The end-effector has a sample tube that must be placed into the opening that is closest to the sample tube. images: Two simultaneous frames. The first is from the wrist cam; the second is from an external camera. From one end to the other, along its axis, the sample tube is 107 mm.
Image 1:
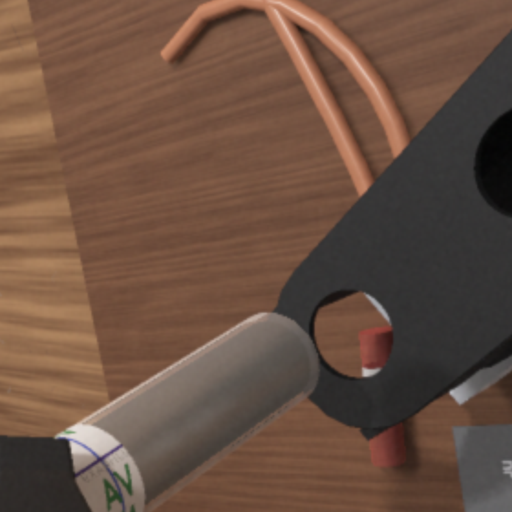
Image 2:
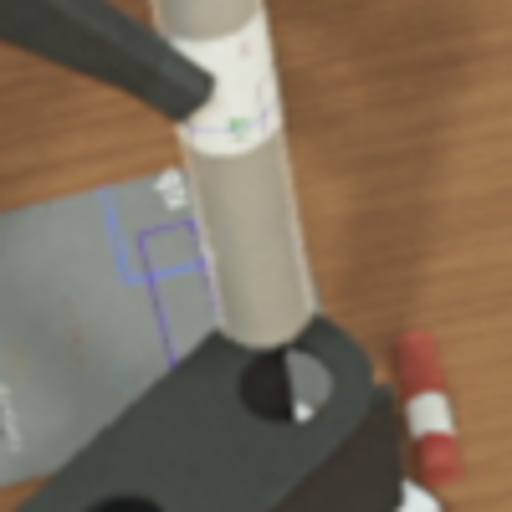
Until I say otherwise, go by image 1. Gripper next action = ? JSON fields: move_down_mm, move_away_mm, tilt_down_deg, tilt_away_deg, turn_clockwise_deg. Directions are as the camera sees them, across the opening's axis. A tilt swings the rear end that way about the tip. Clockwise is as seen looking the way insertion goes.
{"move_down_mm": 2.0, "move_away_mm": 2.0, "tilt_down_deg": -6, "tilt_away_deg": -3, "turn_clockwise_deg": 0}
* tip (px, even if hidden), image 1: [278, 357]
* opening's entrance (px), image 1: [349, 335]
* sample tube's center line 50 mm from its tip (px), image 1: [110, 470]
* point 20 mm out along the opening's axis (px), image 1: [296, 360]
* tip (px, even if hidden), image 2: [265, 314]
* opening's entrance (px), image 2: [284, 383]
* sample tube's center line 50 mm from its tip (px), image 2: [230, 128]
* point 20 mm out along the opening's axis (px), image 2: [273, 326]
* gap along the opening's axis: 27.8 mm
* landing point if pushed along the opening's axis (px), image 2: [280, 394]
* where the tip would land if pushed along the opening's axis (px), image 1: [353, 323]
